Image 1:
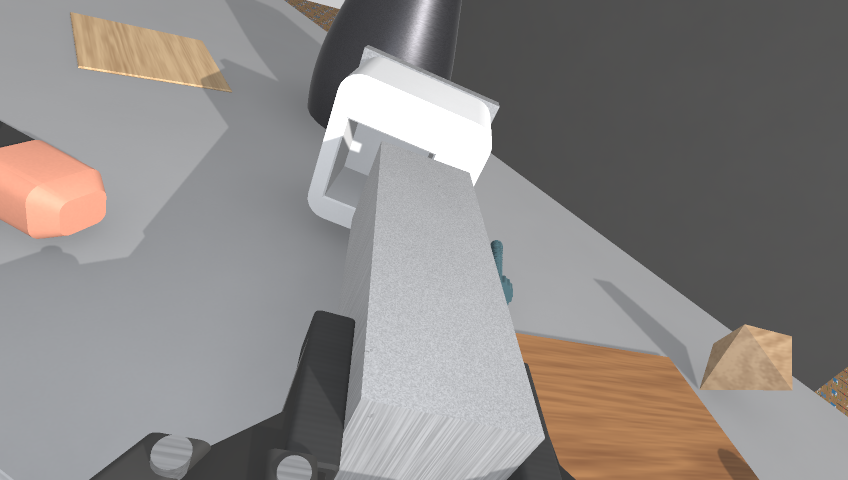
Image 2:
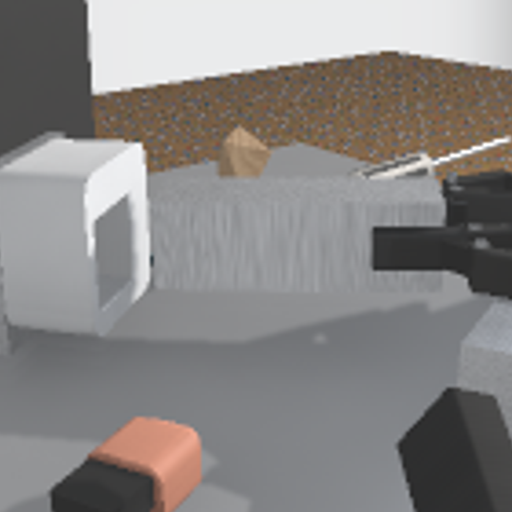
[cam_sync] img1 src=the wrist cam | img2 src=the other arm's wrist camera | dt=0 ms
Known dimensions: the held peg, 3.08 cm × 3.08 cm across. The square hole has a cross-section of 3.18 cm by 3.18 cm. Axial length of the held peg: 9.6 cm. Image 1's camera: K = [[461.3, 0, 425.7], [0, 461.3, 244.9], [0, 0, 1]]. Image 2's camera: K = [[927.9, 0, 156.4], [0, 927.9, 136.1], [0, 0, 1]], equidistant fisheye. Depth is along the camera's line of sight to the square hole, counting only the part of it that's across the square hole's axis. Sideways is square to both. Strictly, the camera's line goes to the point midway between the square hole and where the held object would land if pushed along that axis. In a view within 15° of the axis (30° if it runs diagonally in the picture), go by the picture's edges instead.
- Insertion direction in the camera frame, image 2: [-0.94, -0.03, 0.33]
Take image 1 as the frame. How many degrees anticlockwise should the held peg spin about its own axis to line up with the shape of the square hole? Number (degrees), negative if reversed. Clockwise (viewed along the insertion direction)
1
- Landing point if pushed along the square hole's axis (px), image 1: [413, 181]
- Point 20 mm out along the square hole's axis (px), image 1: [365, 200]
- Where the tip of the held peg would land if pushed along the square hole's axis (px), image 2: [128, 229]
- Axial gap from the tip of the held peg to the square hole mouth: 12 mm
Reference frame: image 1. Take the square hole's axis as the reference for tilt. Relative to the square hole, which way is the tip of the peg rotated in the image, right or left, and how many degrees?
Left, 9 degrees
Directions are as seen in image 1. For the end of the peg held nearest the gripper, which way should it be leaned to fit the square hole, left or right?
left
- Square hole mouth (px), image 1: [376, 176]
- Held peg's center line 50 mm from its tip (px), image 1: [413, 292]
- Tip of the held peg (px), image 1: [409, 196]
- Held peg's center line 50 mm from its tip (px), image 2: [304, 233]
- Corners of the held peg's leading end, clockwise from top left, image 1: [381, 140], [469, 172], [433, 244], [352, 218]
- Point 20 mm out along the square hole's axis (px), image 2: [170, 256]
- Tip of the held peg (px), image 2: [160, 231]
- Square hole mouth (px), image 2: [115, 251]
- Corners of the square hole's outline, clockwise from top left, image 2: [93, 222], [129, 194], [134, 277], [100, 312]
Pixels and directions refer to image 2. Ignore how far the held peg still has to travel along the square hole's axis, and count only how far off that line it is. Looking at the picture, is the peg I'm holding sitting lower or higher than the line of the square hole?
higher
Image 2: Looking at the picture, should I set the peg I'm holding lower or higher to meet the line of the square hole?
lower
